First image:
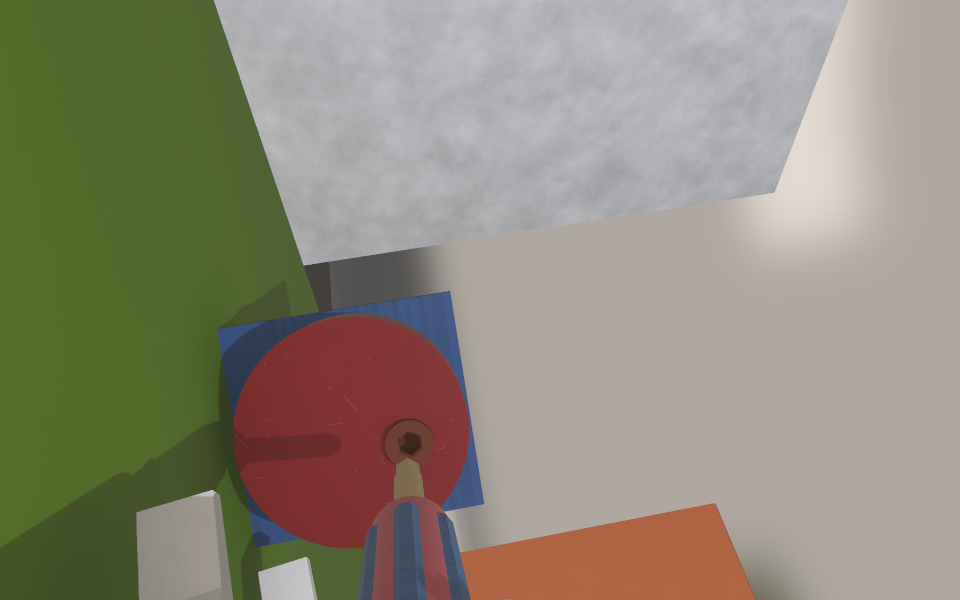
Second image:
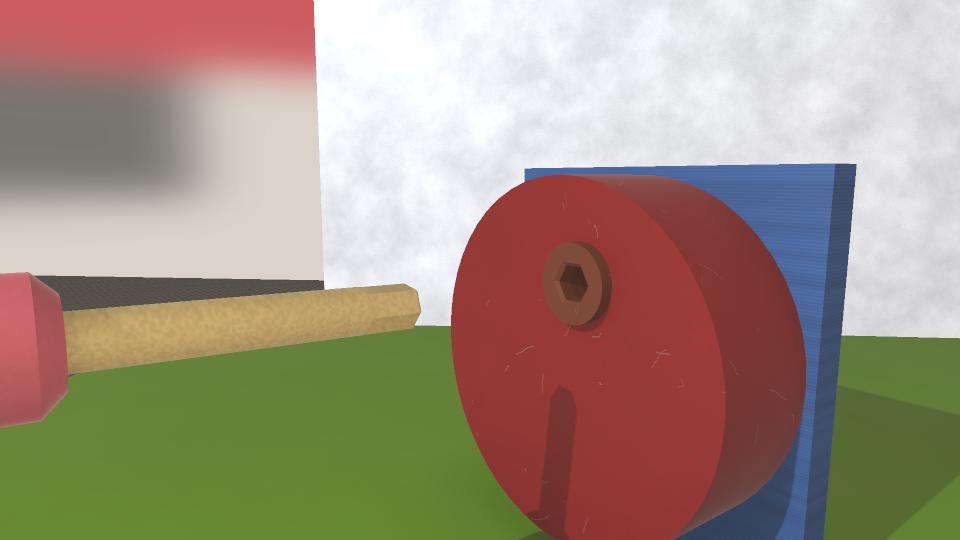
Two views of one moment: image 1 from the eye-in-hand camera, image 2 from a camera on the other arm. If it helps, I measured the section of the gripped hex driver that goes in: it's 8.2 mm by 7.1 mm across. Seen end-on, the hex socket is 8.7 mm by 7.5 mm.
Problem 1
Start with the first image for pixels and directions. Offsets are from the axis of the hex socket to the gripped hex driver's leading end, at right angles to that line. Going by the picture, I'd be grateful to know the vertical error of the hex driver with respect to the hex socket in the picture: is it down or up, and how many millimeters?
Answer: Up, 1.2 mm
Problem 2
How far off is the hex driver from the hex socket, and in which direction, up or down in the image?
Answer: 1.2 mm up
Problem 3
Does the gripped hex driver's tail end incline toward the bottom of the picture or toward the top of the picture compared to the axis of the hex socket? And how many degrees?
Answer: Up, 0.2°
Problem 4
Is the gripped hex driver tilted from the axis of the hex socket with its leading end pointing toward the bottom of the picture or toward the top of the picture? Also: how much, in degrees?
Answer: Down, 0.2°
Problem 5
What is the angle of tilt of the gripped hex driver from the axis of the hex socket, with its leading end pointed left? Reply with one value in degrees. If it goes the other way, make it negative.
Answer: 1.4
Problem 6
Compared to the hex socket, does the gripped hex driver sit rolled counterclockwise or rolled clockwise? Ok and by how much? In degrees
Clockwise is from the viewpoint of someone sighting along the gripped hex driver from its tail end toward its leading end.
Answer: Clockwise, 8.4°
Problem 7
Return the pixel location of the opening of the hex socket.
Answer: (409, 444)
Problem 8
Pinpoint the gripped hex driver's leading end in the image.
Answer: (407, 470)
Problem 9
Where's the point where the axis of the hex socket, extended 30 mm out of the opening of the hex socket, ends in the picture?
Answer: (409, 466)
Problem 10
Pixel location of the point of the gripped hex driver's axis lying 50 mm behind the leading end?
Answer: (410, 528)
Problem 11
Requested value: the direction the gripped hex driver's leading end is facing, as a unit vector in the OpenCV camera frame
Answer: [-0.12, -0.03, 0.99]
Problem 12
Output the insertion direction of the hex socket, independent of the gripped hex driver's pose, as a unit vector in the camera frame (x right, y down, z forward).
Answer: [-0.10, -0.04, 0.99]
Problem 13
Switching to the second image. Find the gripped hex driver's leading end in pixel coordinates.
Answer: (411, 305)
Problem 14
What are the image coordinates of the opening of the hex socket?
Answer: (570, 284)
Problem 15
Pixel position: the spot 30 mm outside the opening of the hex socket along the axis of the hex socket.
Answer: (454, 300)
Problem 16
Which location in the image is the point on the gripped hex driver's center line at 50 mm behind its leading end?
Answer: (83, 340)
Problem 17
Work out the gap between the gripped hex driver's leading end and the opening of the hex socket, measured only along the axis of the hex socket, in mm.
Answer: 38.5 mm
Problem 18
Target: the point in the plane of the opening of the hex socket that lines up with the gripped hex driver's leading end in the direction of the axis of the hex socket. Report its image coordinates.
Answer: (566, 284)
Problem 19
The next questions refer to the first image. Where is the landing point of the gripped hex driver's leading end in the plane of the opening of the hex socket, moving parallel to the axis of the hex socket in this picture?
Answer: (408, 441)
